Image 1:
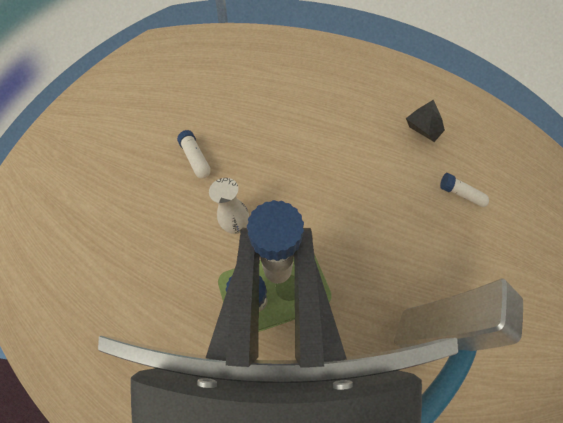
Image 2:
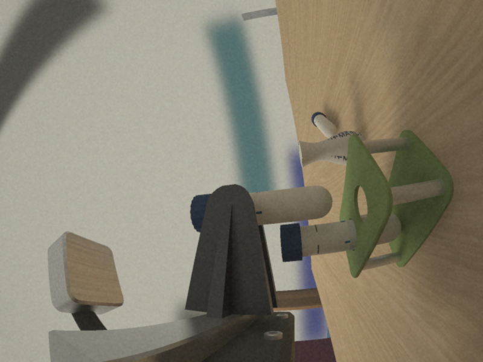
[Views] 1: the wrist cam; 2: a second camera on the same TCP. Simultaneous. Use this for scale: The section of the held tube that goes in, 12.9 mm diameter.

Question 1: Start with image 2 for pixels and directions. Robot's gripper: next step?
Move the held tube 0.0033 m toward the bottom of the picture and 0.0072 m toward the viewer. Then push it straight in.
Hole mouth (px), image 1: (288, 287)
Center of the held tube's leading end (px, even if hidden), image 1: (278, 273)
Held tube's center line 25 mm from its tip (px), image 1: (277, 257)
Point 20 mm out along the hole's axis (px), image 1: (290, 279)
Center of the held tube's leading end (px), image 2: (331, 200)
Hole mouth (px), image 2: (360, 204)
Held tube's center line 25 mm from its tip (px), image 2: (268, 207)
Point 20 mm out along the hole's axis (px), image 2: (306, 212)
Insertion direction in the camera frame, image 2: [0.97, -0.12, -0.22]
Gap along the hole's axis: 0.0090 m
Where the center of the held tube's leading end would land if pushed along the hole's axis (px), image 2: (353, 196)
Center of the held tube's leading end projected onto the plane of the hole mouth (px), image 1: (278, 277)
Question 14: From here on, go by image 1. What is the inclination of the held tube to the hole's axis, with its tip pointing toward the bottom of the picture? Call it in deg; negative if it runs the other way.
0
